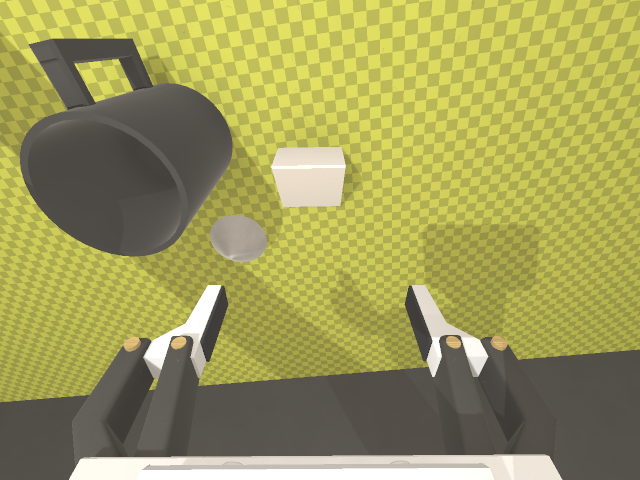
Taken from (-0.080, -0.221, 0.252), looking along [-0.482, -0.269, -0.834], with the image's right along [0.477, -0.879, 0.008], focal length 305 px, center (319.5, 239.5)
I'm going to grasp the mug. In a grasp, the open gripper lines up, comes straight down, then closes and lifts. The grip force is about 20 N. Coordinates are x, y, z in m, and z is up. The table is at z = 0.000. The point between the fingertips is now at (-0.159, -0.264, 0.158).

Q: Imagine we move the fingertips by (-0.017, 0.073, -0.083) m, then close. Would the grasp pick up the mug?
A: Yes.

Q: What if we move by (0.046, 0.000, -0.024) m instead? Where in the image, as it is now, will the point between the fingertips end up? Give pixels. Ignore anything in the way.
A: (369, 181)

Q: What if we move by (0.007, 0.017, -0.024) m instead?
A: (290, 235)

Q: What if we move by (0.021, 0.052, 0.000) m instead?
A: (213, 203)

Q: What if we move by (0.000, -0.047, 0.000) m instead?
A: (405, 329)

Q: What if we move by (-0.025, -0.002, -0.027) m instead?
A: (299, 290)

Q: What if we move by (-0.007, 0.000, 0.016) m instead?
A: (308, 335)

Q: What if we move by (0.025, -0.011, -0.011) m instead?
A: (367, 248)

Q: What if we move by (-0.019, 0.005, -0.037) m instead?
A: (292, 267)
